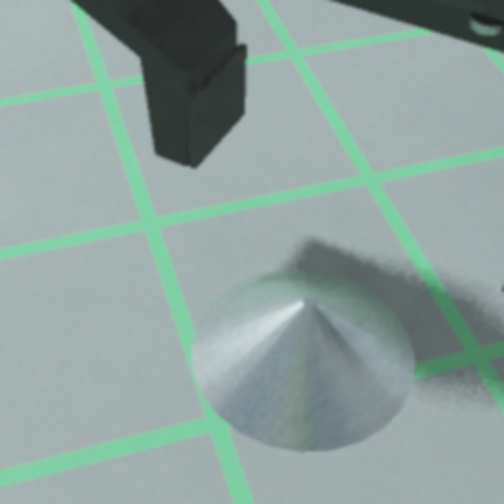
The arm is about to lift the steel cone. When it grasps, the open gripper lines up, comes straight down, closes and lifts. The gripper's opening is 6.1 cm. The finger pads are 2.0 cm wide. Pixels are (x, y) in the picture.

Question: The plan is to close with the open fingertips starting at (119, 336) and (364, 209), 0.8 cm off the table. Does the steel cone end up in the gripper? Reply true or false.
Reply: false
